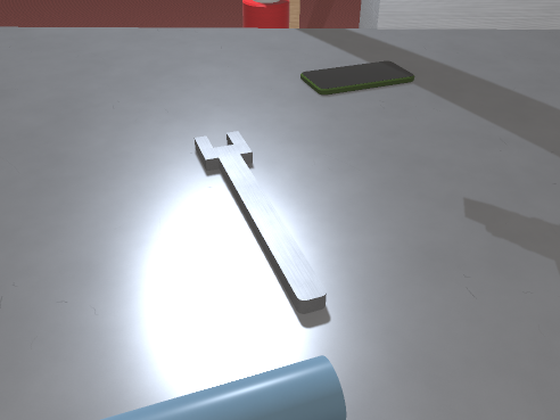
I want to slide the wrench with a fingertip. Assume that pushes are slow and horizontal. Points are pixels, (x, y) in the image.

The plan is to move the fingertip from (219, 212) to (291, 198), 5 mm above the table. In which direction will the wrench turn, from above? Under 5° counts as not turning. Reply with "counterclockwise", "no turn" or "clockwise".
counterclockwise
